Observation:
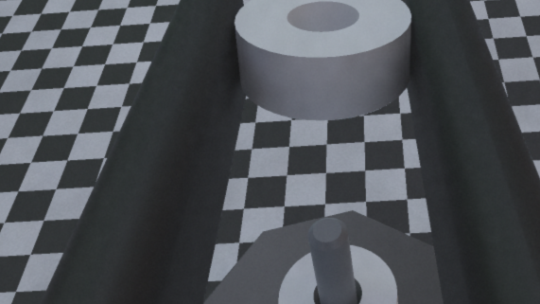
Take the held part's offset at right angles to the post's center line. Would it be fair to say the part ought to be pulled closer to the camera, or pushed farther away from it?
pushed
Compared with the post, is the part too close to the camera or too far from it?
Too close
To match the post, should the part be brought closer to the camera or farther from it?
Farther
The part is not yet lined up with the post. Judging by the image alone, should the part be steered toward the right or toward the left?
Toward the left
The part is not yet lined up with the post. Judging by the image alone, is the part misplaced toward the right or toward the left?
Toward the right
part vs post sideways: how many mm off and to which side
3.9 mm, right
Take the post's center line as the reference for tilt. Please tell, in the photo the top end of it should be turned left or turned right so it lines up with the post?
left
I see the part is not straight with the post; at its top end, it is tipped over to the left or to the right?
It is tipped to the right.
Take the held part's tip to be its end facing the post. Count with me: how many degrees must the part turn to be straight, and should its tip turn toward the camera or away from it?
11 degrees, away from the camera.
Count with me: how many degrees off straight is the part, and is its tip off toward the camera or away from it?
11 degrees, toward the camera.
